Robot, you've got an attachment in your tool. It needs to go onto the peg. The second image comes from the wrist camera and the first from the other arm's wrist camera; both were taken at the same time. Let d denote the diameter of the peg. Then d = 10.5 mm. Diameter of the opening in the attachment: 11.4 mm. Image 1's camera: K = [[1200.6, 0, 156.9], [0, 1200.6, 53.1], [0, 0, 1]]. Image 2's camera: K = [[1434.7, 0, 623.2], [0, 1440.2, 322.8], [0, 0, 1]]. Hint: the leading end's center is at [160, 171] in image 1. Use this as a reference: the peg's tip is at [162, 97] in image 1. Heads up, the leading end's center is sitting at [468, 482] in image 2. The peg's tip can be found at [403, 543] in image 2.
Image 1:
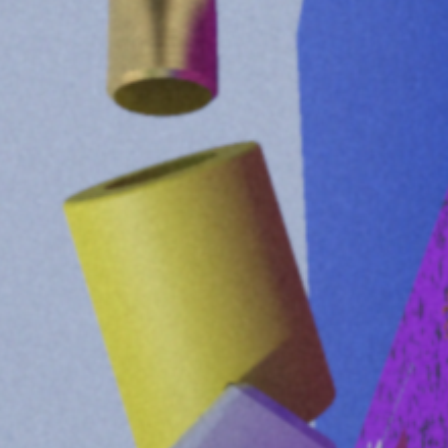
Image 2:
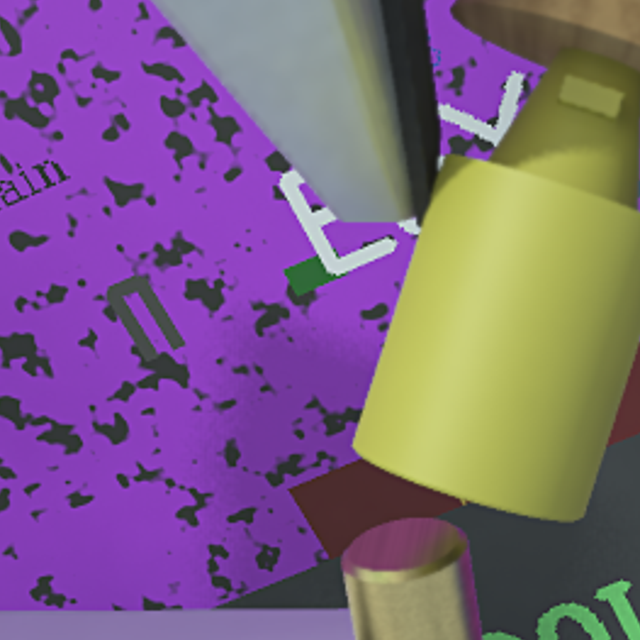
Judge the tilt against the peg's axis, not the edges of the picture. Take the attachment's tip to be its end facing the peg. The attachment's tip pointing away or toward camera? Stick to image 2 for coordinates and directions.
toward
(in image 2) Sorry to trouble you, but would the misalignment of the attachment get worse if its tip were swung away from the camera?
No
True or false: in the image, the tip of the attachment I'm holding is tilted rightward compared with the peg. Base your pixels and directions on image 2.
False
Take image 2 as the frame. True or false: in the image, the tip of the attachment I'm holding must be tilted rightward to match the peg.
True
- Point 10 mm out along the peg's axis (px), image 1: [162, 201]
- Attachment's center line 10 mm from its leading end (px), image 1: [191, 271]
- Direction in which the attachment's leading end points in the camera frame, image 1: [-0.29, -0.96, 0.00]
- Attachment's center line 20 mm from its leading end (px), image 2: [542, 247]
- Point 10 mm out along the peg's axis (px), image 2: [384, 433]
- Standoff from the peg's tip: 5 mm
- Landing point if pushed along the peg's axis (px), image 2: [476, 536]
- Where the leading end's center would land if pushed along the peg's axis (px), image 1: [160, 122]
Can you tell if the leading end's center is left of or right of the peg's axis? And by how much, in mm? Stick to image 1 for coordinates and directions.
0 mm
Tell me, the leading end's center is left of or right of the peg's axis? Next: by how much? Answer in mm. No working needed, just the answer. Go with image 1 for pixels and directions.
0 mm
